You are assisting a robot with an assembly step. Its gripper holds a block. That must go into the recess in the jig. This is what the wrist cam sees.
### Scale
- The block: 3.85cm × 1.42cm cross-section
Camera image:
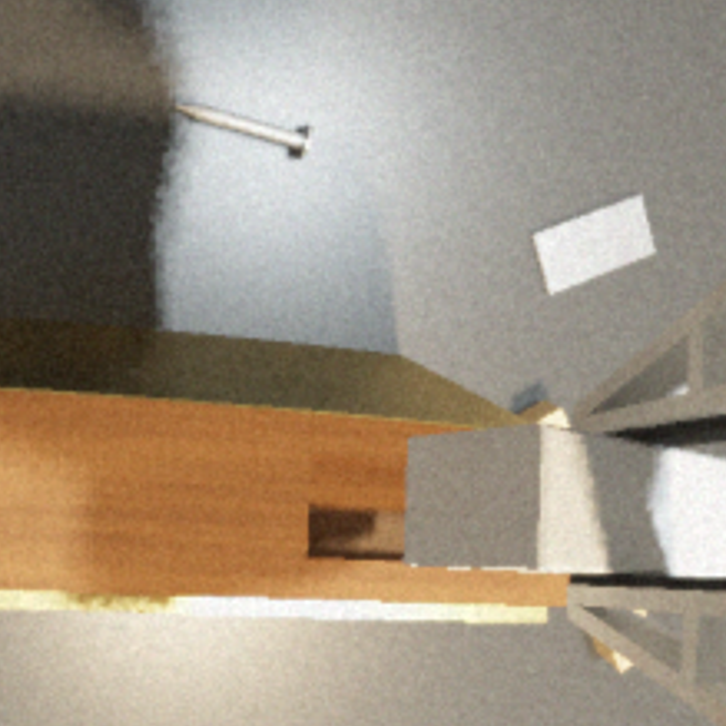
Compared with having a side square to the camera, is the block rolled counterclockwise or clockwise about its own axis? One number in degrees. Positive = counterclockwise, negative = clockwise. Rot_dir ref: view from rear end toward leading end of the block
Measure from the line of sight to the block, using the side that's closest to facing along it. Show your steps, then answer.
Across its leading end, its midline runs from [520, 566] to [523, 459]
Square to the camera, that would run from [523, 566] to [520, 459]
So it's rolled about 5° clockwise
Answer: -5
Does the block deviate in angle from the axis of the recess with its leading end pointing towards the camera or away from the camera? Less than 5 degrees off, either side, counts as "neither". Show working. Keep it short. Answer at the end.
Leading end at [521, 513]
20 mm back along its center line: [653, 510]
If it were straight, that would be at [614, 504]
The difference has a component of 43.3 px away from the camera
At about 7.43 px/mm, that's 43.3 / 7.43 = 5.8 mm
Its rear end leans asin(5.8 / 20) = 17° that way, so its leading end points towards the camera
Answer: towards
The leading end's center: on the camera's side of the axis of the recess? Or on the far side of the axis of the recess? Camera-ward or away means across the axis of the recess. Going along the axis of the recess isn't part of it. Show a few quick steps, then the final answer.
Leading end at [521, 513], recess at [433, 513]
Gap along the axis ≈ 30.7 mm
Pushed straight in, it lands at [419, 522]
Its miss has a component of 15.5 px towards the camera
Scale that way ≈ 6.09 px/mm
Offset = 15.5 / 6.09 = 2.5 mm
Answer: camera's side
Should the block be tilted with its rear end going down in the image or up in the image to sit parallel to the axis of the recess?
up
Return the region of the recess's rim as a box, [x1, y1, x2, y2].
[307, 453, 547, 567]
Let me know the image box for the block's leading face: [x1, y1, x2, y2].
[403, 442, 617, 571]
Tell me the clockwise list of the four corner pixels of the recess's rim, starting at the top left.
[310, 453], [547, 473], [545, 567], [307, 557]
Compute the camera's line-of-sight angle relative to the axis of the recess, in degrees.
25
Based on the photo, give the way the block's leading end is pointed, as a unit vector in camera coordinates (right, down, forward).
[-0.58, -0.01, 0.82]
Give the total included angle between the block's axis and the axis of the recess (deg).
17
